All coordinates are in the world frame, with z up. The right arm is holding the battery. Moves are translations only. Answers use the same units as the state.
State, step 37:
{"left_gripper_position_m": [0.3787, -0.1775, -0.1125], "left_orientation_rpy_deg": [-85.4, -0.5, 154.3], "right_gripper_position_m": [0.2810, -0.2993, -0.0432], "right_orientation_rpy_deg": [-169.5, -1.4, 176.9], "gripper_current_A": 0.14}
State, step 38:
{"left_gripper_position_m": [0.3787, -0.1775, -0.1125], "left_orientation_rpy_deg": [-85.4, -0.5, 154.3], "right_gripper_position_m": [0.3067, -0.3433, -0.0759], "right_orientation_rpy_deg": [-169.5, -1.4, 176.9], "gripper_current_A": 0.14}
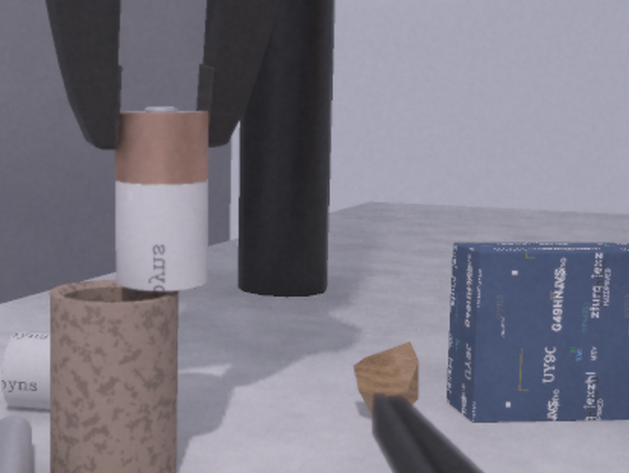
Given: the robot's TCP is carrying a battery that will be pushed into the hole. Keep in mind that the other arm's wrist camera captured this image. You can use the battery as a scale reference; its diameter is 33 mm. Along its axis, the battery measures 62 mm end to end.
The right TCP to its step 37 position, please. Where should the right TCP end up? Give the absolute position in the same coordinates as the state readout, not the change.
[0.2810, -0.2993, -0.0432]
